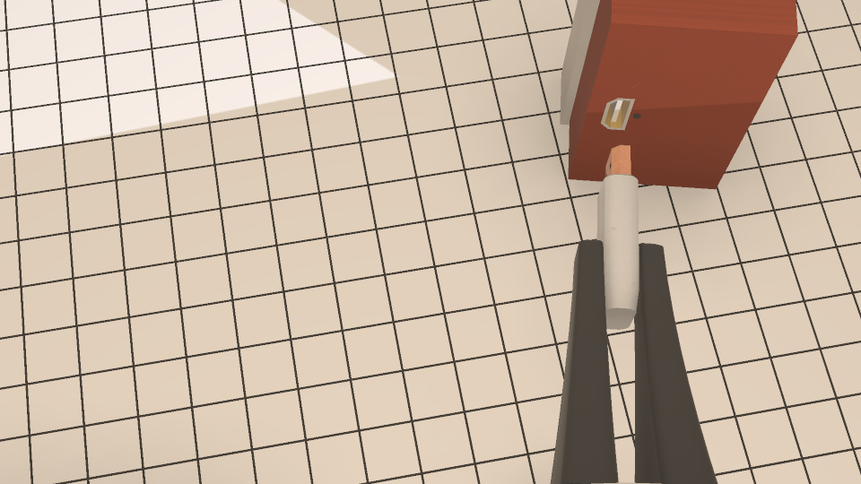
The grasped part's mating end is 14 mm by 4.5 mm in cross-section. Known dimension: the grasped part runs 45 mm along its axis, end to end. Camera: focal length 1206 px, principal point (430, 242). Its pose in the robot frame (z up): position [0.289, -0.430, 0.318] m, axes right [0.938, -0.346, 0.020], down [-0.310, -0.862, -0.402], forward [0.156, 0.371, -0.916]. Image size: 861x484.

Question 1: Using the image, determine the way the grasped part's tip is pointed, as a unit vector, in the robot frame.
[0.40, 0.92, 0.00]

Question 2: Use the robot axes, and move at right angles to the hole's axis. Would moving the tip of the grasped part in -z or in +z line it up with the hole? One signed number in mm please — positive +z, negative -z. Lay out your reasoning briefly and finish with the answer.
Move right ≈ -0.2 mm, along [0.90, -0.40, 0.16]
Move away from the camera ≈ 0.0 mm, along [0.14, -0.06, -0.99]
z: -0.2 × 0.16 + 0.0 × -0.99 = 0.0 mm
Answer: 0.0

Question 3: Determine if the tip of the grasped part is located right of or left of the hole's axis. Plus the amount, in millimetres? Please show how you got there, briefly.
Tip at (617, 157), hole at (616, 114)
Gap along the axis ≈ 12.9 mm
Pushed straight in, it lands at (617, 114)
Its miss has a component of 0.8 px right
Scale that way ≈ 3.85 px/mm
Offset = 0.8 / 3.85 = 0.2 mm
Answer: Right, 0.2 mm

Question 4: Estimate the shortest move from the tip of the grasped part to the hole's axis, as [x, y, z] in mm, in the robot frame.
[-0.2, 0.1, 0.0]

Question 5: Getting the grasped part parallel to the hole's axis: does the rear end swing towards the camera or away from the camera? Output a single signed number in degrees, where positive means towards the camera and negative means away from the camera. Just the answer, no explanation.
0

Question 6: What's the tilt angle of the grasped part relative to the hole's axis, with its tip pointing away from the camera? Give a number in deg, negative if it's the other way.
0

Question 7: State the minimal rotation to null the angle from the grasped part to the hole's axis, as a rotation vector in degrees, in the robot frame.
[0, 0, 0]
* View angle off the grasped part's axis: 62 degrees
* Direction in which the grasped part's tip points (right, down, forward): [0.06, -0.91, 0.41]
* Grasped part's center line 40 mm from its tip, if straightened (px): (616, 301)
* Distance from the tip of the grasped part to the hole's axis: 0.2 mm
